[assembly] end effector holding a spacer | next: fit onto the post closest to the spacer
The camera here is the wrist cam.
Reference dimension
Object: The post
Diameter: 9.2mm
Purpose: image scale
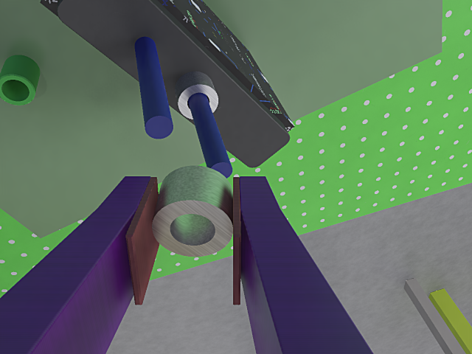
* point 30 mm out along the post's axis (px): (170, 190)

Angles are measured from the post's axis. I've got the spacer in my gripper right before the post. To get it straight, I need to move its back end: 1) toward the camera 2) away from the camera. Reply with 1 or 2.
2

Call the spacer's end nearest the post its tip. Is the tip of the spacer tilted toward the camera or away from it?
away
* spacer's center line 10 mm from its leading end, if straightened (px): (203, 222)
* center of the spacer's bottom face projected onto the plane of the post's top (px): (178, 116)

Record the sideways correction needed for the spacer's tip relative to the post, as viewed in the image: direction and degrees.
Left, 13°

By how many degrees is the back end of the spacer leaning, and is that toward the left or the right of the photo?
13°, toward the left.
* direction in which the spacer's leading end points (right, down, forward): [0.00, -0.61, 0.79]
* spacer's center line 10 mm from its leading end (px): (193, 221)
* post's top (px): (159, 127)

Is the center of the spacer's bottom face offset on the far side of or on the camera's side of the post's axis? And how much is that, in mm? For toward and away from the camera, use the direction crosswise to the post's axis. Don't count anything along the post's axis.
2.9 mm to the camera's side

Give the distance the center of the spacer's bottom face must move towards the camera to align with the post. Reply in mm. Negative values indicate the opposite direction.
-2.9
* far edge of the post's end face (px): (161, 138)
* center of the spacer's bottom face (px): (196, 193)
